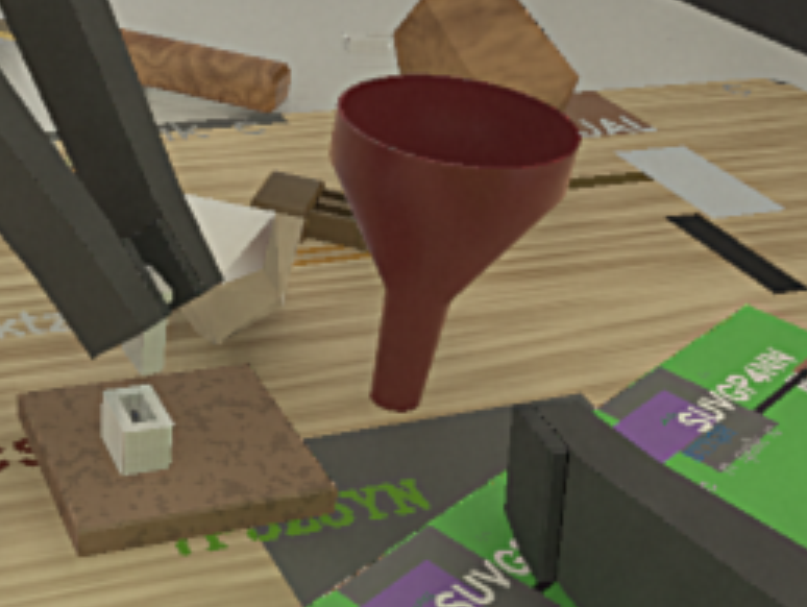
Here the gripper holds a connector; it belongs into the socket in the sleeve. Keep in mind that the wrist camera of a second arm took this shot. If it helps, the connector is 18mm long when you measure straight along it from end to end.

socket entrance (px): (137, 408)
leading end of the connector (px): (142, 361)
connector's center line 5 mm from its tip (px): (143, 339)
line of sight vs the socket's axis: 55 deg
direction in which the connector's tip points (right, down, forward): [-0.06, 0.77, 0.64]
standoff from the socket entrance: 9.4 mm
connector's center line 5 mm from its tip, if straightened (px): (144, 339)
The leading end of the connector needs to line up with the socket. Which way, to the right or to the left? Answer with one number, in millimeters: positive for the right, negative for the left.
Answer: -0.3
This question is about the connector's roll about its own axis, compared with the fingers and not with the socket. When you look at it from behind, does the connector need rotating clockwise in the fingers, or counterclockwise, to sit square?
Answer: counterclockwise
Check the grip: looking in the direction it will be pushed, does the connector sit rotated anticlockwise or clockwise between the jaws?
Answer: It sits rotated clockwise between the jaws.
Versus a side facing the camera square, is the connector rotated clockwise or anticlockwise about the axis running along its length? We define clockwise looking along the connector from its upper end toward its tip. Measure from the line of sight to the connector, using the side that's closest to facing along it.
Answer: anticlockwise
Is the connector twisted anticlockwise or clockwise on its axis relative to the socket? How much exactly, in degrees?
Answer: Hard to tell from this view: probably between 10 deg clockwise and 18 deg anticlockwise. A closer look or another angle would help.
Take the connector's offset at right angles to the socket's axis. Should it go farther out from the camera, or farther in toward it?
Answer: Farther in toward the camera, 2.0 mm.
